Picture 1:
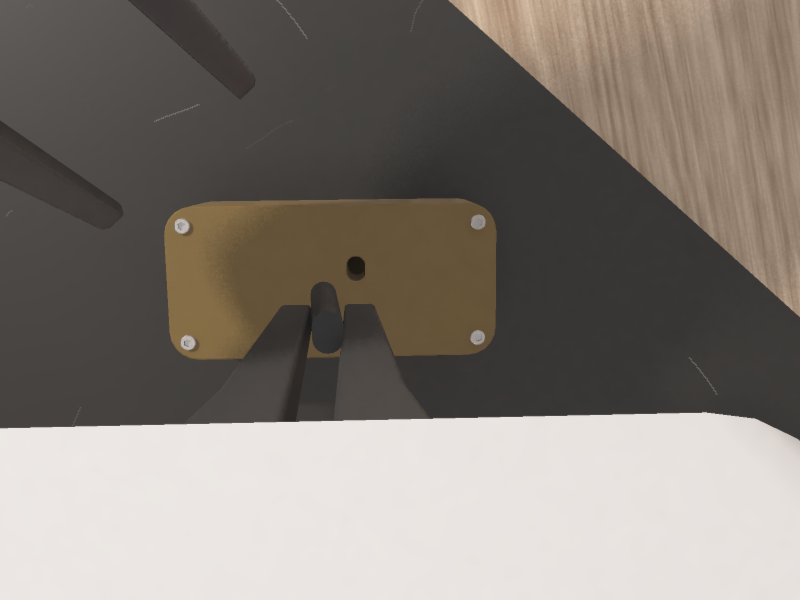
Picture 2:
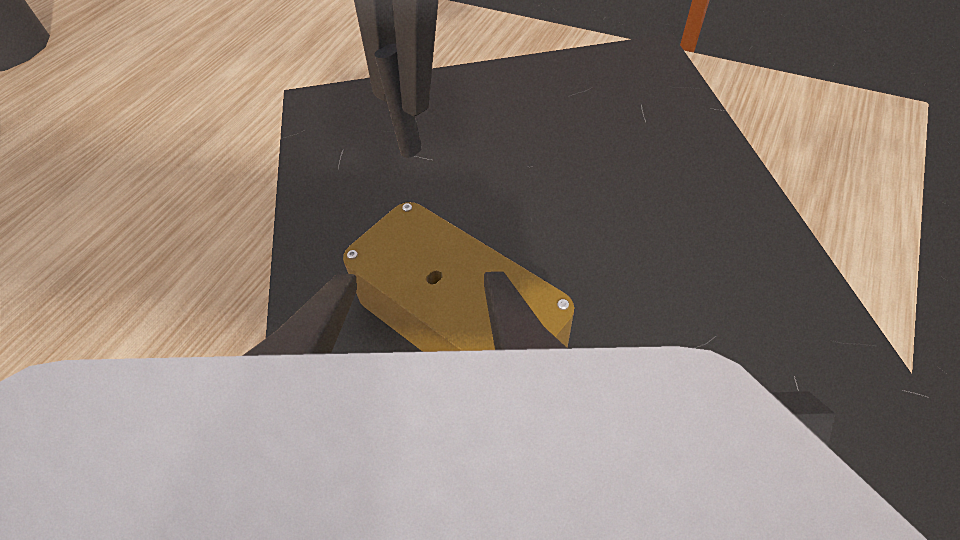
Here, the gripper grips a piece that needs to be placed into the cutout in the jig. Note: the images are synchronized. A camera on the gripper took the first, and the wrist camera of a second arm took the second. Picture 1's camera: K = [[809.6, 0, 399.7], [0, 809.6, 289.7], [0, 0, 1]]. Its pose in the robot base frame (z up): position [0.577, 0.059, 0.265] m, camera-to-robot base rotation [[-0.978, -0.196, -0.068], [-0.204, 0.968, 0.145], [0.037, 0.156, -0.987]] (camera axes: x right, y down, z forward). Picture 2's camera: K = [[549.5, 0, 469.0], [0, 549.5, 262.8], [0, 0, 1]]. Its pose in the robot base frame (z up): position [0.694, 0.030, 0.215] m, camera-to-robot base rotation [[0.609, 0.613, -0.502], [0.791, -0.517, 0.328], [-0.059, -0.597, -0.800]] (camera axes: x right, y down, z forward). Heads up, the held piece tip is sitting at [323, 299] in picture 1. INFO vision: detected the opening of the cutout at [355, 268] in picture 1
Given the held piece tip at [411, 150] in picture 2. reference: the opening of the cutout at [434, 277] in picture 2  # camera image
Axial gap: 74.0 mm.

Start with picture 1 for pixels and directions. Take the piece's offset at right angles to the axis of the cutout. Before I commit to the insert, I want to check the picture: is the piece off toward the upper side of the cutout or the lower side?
It's off toward the upper side in the picture.
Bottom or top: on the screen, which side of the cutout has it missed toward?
top
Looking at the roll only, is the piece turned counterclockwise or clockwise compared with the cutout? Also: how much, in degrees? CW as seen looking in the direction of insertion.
0°
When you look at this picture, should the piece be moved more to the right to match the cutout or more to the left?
right
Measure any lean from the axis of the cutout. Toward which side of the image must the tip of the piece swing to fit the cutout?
Right
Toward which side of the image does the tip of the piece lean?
Left
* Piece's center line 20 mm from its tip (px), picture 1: [326, 318]
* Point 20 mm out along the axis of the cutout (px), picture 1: [354, 278]
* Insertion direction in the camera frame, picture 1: [-0.04, -0.16, 0.99]
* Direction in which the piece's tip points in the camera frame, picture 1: [-0.11, -0.16, 0.98]
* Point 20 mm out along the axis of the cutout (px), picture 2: [428, 247]
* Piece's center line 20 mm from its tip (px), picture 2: [397, 91]
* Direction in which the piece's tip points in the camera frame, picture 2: [0.11, 0.64, 0.76]
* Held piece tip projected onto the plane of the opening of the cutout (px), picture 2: [437, 289]
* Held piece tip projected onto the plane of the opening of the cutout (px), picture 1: [337, 256]
